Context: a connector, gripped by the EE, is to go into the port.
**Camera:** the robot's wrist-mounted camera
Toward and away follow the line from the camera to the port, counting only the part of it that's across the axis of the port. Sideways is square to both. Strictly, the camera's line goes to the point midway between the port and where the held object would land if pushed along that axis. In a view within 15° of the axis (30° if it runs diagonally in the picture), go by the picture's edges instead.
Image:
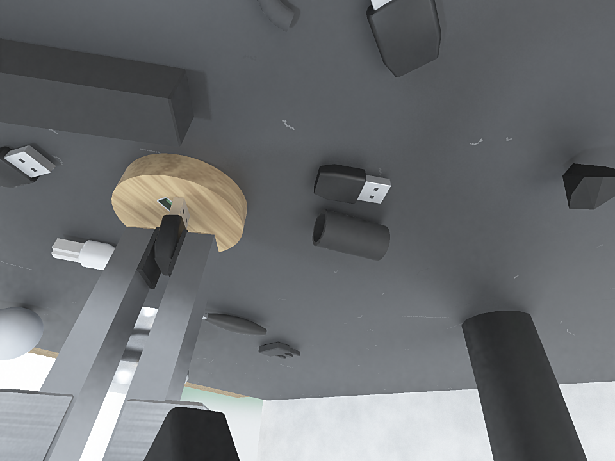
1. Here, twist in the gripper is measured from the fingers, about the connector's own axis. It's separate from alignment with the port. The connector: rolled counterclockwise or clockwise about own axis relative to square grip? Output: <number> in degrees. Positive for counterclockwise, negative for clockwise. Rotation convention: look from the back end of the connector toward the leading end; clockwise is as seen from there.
0
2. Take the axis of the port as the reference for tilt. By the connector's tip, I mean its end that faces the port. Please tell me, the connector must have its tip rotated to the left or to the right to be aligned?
To the right.
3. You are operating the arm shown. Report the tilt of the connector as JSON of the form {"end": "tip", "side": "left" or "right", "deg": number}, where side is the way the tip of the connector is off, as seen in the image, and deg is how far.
{"end": "tip", "side": "left", "deg": 4}
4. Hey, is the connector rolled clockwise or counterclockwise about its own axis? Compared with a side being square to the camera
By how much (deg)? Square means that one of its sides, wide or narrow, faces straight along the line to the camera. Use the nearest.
counterclockwise, 21°
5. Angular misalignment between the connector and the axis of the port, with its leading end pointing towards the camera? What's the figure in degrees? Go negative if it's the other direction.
-6
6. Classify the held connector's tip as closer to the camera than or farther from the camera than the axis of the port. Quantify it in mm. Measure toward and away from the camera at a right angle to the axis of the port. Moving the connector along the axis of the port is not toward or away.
closer, 4 mm
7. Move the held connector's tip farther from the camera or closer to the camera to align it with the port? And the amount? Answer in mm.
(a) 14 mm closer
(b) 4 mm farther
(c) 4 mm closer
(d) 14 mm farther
b
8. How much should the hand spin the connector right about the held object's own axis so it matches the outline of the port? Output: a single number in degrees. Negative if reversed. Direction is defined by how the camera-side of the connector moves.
-29
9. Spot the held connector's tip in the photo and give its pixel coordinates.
[182, 206]
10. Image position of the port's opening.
[172, 208]
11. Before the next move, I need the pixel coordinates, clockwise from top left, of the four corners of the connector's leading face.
[173, 196], [184, 197], [190, 215], [180, 215]
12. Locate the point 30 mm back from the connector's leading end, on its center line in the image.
[167, 262]
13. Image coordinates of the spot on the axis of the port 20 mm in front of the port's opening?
[157, 244]
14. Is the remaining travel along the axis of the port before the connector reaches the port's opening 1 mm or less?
yes
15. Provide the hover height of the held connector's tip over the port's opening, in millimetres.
1 mm
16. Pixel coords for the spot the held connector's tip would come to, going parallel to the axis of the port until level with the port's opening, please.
[182, 205]
